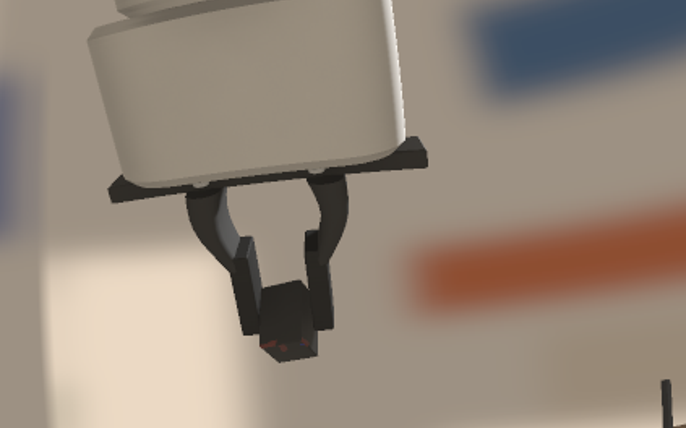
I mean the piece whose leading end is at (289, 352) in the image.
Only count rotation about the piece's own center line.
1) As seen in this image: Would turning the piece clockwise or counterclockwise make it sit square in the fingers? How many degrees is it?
Clockwise, 15°
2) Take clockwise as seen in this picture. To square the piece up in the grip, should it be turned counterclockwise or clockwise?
Clockwise
